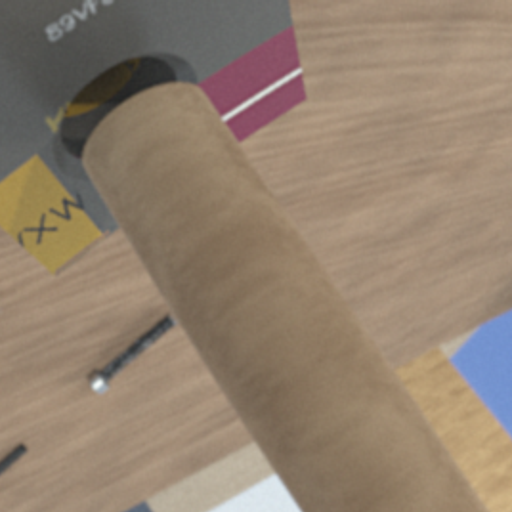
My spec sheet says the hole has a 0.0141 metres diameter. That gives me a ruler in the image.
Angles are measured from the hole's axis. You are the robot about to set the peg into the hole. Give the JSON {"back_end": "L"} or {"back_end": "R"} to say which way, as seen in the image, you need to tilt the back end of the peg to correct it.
{"back_end": "R"}
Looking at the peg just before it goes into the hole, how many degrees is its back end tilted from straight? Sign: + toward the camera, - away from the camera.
-6°
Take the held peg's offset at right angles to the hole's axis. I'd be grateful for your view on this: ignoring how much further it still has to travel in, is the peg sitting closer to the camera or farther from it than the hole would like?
closer
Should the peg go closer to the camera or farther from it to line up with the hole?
Farther
